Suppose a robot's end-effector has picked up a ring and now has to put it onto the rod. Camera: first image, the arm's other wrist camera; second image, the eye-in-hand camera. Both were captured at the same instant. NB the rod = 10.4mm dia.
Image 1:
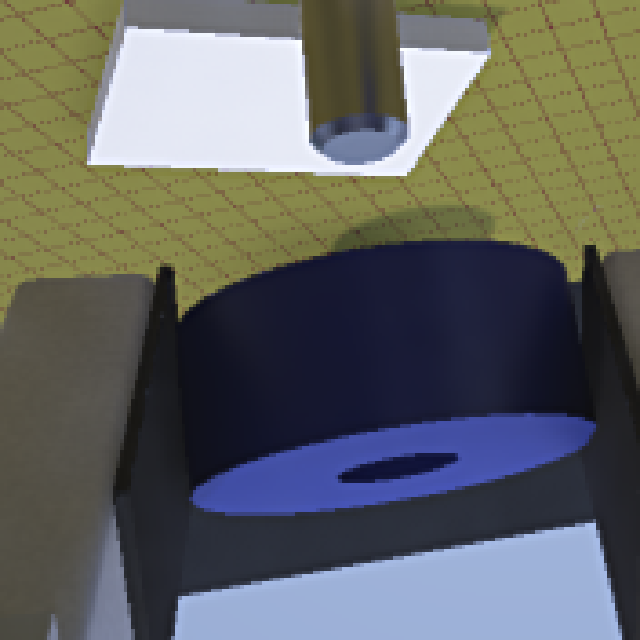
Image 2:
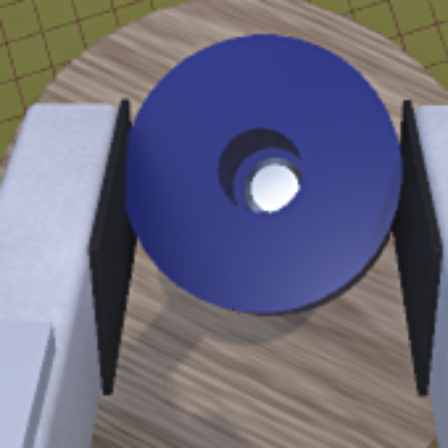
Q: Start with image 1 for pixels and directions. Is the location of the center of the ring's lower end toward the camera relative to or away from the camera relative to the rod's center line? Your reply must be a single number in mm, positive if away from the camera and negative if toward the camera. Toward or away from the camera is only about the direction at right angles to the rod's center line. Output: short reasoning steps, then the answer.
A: Leading end at x=373, y=306, rod at x=361, y=147
Gap along the axis ≈ 17.7 mm
Pushed straight on, it lands at x=358, y=144
Its miss has a component of 3.8 px toward the camera
Scale that way ≈ 4.21 px/mm
Offset = 3.8 / 4.21 = 0.9 mm
So: -0.9

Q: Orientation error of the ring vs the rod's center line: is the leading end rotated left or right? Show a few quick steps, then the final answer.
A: Leading end at x=373, y=306
10 mm back along its center line: x=388, y=405
If it were straight, that would be at x=383, y=404
The difference has a component of 5.5 px right
At about 10.43 px/mm, that's 5.5 / 10.43 = 0.5 mm
Its rear end leans asin(0.5 / 10) = 3° that way, so its leading end points left
So: left

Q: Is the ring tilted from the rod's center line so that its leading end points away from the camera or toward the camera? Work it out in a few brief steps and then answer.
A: Leading end at x=373, y=306
10 mm back along its center line: x=388, y=405
If it were straight, that would be at x=383, y=404
The difference has a component of 2.1 px away from the camera
At about 2.94 px/mm, that's 2.1 / 2.94 = 0.7 mm
Its rear end leans asin(0.7 / 10) = 4° that way, so its leading end points toward the camera
So: toward

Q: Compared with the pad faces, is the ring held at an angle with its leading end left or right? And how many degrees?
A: left, 6°
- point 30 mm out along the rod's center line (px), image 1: x=388, y=429
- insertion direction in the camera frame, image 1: [-0.13, -0.91, 0.40]
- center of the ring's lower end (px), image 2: x=271, y=186
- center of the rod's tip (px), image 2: x=274, y=188
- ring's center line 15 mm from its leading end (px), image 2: x=261, y=171
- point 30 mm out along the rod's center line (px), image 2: x=265, y=173
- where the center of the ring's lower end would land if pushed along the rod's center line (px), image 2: x=276, y=193
